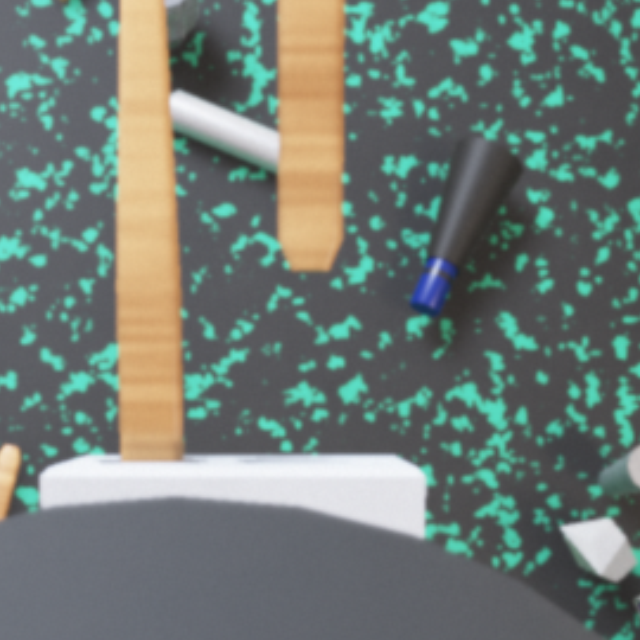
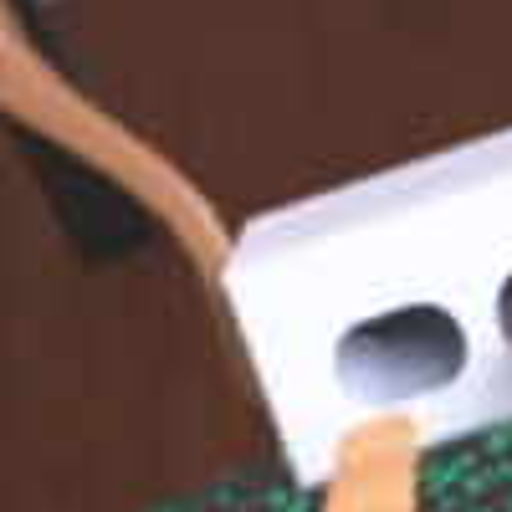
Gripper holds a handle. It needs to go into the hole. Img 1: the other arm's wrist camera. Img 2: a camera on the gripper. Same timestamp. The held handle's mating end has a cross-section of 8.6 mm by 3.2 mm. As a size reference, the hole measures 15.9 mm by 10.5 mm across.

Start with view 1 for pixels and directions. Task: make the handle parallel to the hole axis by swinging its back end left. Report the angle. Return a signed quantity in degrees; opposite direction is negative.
0

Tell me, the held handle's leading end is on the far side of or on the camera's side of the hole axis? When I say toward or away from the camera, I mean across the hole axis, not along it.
far side

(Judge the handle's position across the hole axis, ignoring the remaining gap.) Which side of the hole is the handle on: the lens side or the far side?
the far side

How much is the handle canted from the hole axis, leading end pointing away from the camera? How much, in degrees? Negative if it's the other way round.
0

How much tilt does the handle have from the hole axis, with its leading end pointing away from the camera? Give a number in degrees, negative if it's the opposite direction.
0

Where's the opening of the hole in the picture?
(293, 461)

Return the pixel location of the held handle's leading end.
(310, 270)

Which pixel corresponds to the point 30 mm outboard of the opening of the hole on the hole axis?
(293, 233)

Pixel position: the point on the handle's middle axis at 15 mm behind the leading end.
(310, 152)

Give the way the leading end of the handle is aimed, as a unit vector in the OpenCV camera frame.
[0.00, 0.99, 0.17]

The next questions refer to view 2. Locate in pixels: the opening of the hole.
(400, 355)

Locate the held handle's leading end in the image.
(378, 424)

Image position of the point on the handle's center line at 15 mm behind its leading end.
(374, 463)

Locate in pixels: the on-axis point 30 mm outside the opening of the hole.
(394, 421)

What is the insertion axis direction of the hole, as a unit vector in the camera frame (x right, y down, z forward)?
[0.00, -0.41, 0.91]

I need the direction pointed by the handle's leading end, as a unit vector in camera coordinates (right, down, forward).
[0.00, -0.41, 0.91]

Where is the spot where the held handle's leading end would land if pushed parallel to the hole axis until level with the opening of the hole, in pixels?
(384, 368)

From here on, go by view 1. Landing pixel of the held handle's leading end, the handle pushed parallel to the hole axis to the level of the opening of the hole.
(309, 460)

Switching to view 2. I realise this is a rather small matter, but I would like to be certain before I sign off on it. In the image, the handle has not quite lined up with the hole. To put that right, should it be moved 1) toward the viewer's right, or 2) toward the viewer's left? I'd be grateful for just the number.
1

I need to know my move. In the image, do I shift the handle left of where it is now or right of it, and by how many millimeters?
Right of it, 1.8 mm
